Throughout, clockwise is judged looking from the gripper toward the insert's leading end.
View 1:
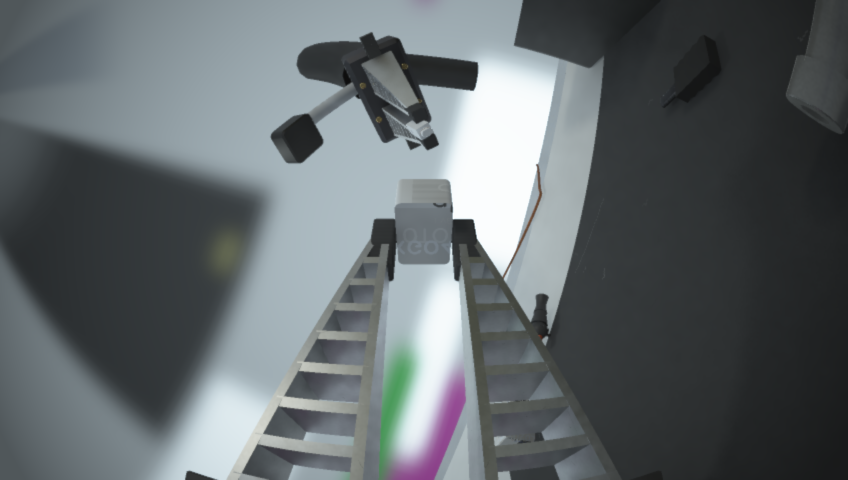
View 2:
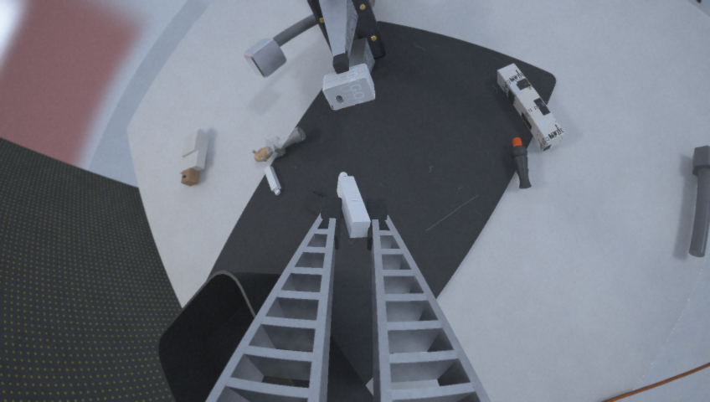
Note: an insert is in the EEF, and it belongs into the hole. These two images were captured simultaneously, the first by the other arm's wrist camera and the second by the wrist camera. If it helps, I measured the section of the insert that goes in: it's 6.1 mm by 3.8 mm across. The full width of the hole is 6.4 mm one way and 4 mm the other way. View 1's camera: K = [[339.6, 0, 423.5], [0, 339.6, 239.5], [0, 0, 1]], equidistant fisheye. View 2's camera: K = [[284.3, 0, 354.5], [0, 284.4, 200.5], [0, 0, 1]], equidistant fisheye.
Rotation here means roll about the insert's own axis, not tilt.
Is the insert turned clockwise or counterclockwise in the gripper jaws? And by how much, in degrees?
7° clockwise
